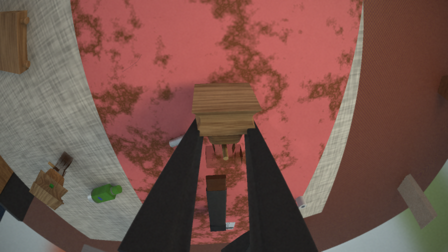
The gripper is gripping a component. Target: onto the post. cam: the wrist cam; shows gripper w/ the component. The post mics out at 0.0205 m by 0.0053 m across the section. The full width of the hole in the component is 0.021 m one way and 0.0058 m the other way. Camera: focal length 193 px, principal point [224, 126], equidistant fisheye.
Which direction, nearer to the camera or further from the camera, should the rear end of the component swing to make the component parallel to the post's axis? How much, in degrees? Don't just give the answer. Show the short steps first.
Leading end at [223, 160]
50 mm back along its center line: [224, 116]
If it were straight, that would be at [224, 115]
The difference has a component of 0.3 px nearer to the camera
At about 0.71 px/mm, that's 0.3 / 0.71 = 0.4 mm
Its rear end leans asin(0.4 / 50) = 0° that way
=> 0°
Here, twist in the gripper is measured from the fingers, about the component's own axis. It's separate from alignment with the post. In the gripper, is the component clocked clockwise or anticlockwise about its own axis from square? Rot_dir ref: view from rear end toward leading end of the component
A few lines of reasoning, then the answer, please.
Across its leading end, its midline runs from [206, 161] to [240, 159]
Square in the fingers, that would run from [206, 160] to [240, 161]
So it's rolled about 6° anticlockwise
=> anticlockwise
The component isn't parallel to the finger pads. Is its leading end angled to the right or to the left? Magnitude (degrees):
0°
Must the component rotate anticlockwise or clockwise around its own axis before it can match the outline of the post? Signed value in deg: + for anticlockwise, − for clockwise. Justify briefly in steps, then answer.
Across its leading end, its midline runs from [206, 161] to [240, 159]
Matched to the post, that would run from [206, 161] to [240, 159]
So it's rolled about 0°
=> 0
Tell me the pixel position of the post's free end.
[215, 176]
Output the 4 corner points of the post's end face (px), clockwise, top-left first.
[205, 175], [225, 174], [226, 178], [205, 179]
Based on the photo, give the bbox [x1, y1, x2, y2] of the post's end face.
[205, 174, 226, 179]
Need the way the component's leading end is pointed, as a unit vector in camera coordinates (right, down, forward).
[-0.01, 0.80, 0.60]
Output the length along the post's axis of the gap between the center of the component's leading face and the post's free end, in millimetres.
21.9
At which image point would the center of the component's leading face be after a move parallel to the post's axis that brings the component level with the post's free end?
[223, 175]
